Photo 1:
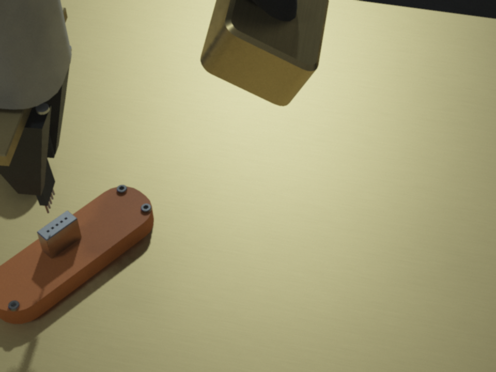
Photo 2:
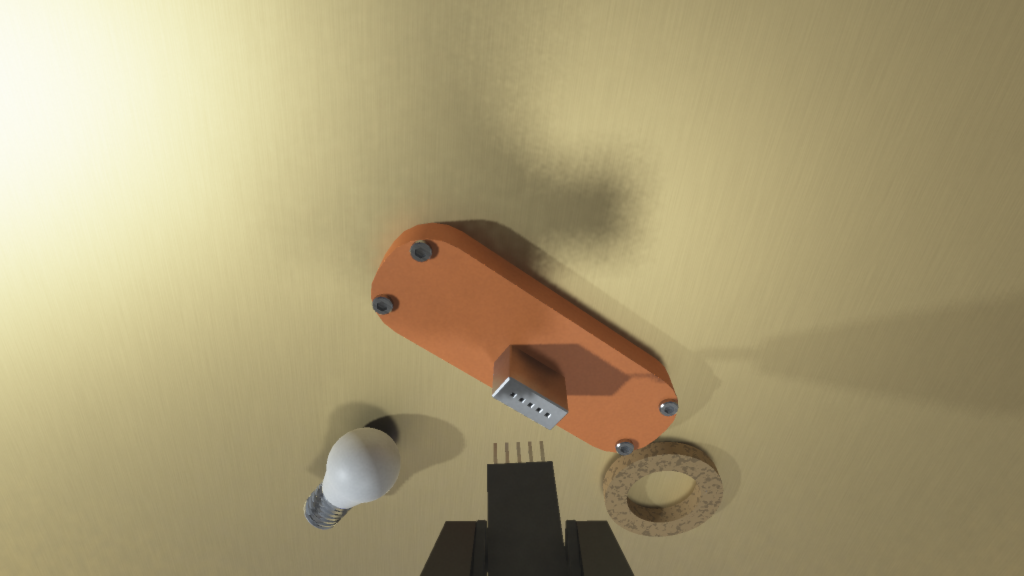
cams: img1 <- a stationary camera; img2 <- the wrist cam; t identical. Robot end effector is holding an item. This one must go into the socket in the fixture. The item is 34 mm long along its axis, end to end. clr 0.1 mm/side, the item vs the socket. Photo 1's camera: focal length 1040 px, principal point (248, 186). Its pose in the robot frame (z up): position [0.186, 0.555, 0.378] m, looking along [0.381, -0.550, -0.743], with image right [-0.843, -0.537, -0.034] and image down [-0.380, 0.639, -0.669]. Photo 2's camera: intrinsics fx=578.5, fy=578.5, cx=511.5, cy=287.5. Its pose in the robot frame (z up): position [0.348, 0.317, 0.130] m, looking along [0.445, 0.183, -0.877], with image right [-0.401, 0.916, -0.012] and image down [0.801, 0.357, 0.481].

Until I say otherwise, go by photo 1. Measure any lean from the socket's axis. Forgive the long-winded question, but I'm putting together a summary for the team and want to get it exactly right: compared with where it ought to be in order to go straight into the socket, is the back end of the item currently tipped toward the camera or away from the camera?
Toward

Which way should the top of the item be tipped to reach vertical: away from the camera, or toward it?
away

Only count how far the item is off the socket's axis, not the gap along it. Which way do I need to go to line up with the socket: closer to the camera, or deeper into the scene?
Closer to the camera.

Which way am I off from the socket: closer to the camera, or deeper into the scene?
Deeper into the scene.

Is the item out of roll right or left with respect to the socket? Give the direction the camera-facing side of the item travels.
right

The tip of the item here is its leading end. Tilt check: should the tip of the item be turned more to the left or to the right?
left

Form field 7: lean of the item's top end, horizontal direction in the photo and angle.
Left, 3°
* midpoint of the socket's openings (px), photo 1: (57, 224)
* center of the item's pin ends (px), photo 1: (51, 203)
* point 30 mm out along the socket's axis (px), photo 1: (45, 179)
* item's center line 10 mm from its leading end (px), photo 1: (46, 189)
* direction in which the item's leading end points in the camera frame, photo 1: [0.07, 0.63, 0.77]
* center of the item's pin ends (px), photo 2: (518, 443)
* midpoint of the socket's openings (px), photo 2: (530, 405)
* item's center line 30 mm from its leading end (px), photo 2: (527, 569)
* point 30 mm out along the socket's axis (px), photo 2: (533, 508)
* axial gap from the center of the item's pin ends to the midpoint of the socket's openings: 11 mm
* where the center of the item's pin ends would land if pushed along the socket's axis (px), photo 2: (518, 410)
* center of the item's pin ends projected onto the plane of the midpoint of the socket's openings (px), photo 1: (55, 219)

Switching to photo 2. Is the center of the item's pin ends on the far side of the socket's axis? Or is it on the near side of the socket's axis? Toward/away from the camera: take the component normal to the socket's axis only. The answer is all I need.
far side

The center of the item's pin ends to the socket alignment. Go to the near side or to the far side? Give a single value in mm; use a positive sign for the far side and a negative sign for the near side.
-1
